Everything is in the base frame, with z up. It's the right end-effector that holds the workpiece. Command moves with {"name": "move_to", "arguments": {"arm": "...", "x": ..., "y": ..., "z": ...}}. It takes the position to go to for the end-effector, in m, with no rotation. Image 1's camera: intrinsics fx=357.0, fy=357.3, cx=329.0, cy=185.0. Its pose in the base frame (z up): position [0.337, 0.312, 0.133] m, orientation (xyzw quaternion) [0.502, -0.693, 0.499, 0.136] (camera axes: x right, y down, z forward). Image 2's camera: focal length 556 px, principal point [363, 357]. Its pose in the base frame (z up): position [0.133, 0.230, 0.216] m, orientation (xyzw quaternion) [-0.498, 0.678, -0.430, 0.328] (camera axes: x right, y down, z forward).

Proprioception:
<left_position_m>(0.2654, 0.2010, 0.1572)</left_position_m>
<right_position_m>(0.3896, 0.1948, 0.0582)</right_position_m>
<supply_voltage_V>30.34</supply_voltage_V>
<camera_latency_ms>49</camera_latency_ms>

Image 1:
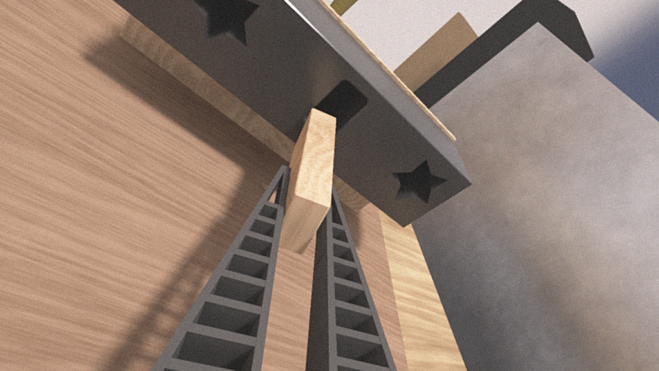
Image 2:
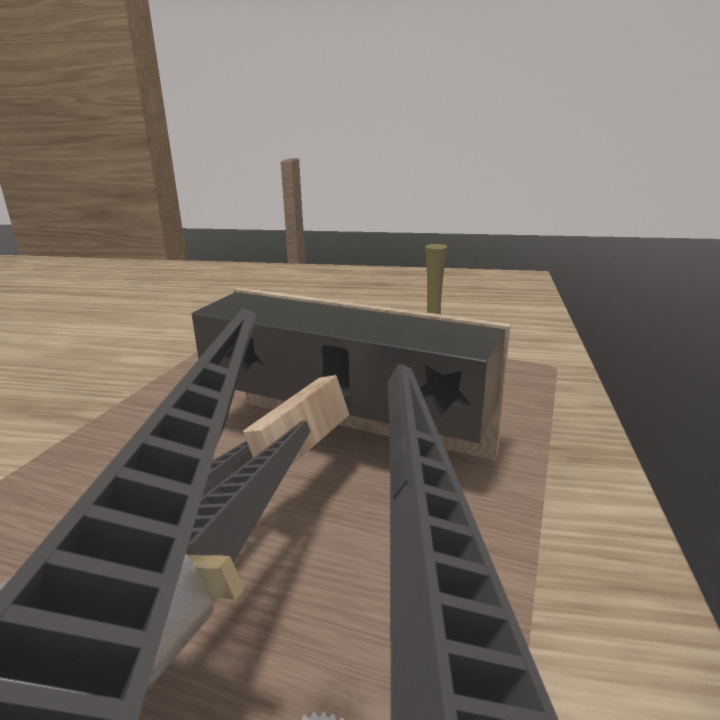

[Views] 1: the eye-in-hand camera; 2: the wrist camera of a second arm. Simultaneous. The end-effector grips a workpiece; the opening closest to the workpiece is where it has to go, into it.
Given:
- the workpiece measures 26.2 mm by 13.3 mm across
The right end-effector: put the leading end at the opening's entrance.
{"name": "move_to", "arguments": {"arm": "right", "x": 0.3916, "y": 0.1932, "z": 0.0742}}
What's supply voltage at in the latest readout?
30.34 V
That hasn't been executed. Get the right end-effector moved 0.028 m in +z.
{"name": "move_to", "arguments": {"arm": "right", "x": 0.3896, "y": 0.1948, "z": 0.0862}}
